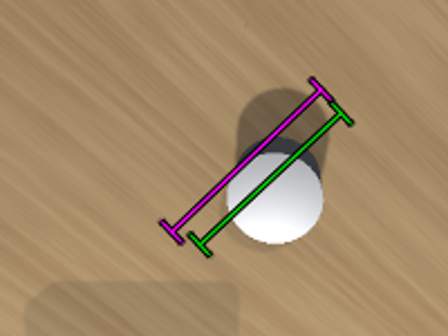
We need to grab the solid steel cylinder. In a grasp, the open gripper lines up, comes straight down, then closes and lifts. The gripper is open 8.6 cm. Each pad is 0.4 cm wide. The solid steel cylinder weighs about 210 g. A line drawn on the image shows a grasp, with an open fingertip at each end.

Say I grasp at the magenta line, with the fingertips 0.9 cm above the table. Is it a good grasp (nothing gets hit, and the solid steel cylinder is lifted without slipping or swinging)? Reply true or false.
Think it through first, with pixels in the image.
Open fingertips: (171, 231) and (321, 89)
Way in: clear.
The fingers overlap it by 1.6 cm from their tips.
They only catch its edge, so the first finger pushes it aside.
Answer: false
